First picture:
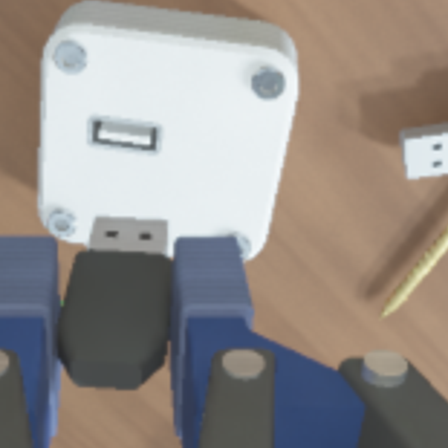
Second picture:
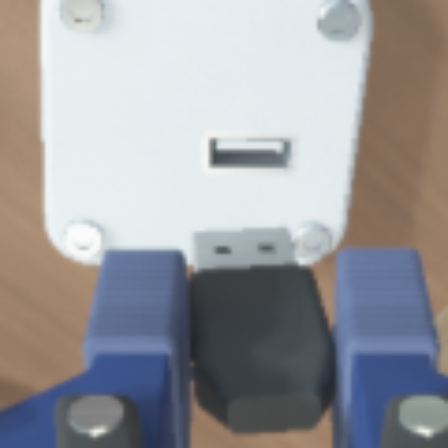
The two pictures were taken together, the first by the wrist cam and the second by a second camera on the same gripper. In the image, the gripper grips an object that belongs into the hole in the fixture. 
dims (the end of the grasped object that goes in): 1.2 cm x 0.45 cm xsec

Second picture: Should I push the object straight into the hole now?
Not yet. Turn the object 5° clockwise, as seen from its rear end. Shift the object 5 mm right and 3 mm away from the camera. Then slide it straight in.
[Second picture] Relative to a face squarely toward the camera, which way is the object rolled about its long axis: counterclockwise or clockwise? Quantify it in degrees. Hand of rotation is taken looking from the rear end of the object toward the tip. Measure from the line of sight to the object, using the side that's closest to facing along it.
clockwise, 9°
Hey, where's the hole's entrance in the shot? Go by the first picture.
(124, 135)
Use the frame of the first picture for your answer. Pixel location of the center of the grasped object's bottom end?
(131, 228)
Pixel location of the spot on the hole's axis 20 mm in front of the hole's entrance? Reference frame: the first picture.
(109, 186)
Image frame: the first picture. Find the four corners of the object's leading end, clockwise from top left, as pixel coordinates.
(94, 214), (169, 218), (168, 242), (94, 238)
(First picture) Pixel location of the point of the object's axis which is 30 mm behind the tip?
(111, 345)
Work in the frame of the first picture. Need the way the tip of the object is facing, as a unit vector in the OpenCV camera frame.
[0.11, -0.61, 0.78]
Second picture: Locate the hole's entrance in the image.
(250, 153)
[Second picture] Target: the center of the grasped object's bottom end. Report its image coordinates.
(240, 244)
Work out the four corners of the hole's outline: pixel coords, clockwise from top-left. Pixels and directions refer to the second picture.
(209, 137), (292, 139), (289, 168), (207, 167)
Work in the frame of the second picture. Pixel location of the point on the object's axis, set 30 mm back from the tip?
(267, 379)
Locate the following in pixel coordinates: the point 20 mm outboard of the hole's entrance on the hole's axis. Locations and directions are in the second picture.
(268, 213)
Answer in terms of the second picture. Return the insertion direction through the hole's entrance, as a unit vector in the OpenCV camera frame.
[-0.13, -0.56, 0.82]
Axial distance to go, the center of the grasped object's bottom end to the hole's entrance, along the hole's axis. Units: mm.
31 mm
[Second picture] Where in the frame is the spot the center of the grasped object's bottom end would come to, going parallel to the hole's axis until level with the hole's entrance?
(215, 146)
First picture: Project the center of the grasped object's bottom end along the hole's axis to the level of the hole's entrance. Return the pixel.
(151, 143)
